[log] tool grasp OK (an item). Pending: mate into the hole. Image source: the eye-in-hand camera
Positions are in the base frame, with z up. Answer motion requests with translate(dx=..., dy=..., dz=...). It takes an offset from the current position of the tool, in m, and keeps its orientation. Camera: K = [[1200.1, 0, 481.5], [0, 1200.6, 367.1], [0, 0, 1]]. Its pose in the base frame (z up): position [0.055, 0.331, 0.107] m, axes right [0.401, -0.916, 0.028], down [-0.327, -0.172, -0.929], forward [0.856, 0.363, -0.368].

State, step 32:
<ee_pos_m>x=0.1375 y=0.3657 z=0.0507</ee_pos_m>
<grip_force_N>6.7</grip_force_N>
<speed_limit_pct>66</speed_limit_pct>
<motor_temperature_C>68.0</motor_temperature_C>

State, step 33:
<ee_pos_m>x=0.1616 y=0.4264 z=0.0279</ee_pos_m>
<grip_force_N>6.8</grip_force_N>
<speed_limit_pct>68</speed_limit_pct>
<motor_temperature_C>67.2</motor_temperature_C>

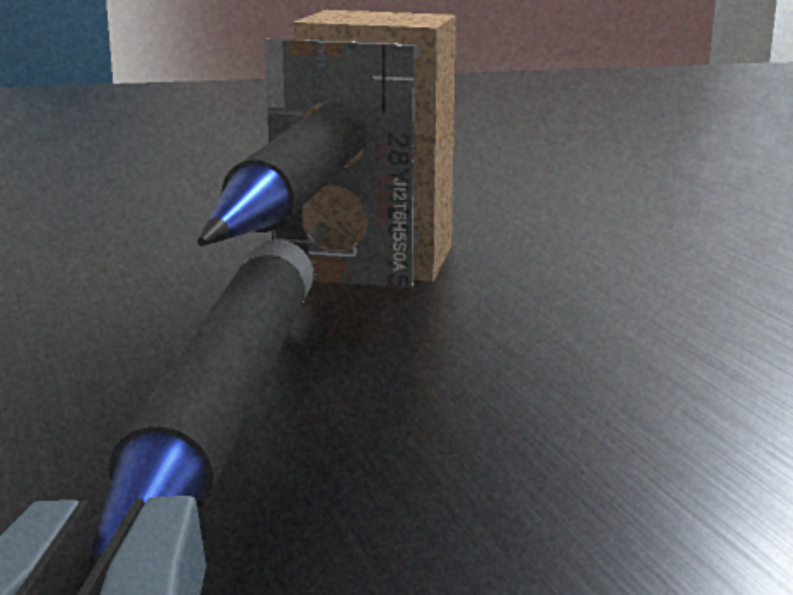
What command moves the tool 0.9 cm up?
translate(dx=0.0000, dy=0.0000, dz=0.0090)

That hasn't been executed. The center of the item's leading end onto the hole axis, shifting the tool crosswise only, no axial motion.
translate(dx=0.0000, dy=-0.0001, dz=-0.0015)
